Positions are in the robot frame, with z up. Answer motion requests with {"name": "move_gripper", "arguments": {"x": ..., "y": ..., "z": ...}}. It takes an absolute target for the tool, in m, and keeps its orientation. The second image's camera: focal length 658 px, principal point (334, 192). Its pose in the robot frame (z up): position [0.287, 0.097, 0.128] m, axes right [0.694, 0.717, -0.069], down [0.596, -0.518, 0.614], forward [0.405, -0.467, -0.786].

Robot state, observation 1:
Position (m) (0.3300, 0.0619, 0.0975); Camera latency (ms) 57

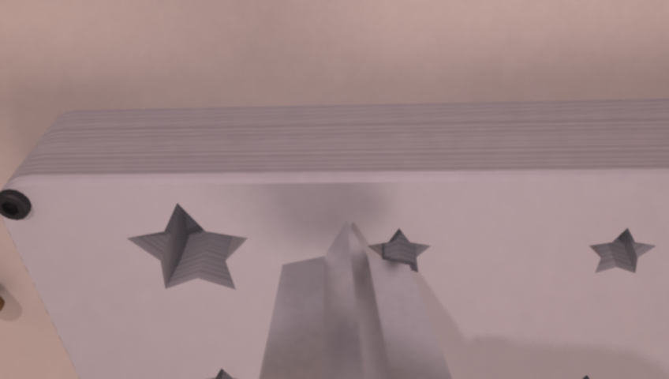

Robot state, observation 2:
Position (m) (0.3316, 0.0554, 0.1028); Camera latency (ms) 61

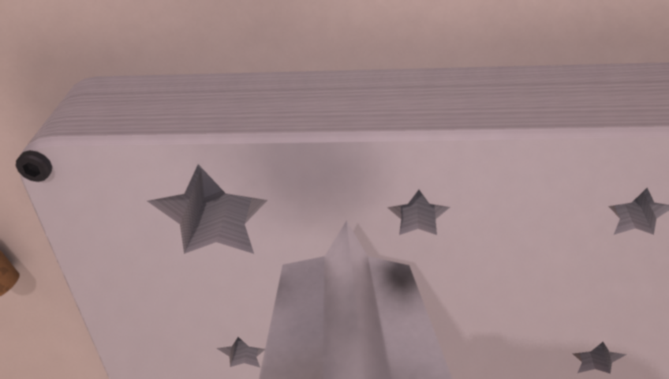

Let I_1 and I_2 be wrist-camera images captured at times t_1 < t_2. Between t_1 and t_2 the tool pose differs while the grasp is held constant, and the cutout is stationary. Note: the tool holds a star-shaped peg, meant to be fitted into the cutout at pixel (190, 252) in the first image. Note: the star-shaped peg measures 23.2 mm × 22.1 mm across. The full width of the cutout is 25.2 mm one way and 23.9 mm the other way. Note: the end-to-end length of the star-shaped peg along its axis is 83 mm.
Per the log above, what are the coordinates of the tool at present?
(0.3316, 0.0554, 0.1028)
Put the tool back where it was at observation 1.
{"name": "move_gripper", "arguments": {"x": 0.3300, "y": 0.0619, "z": 0.0975}}
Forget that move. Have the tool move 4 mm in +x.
{"name": "move_gripper", "arguments": {"x": 0.3356, "y": 0.0554, "z": 0.1028}}
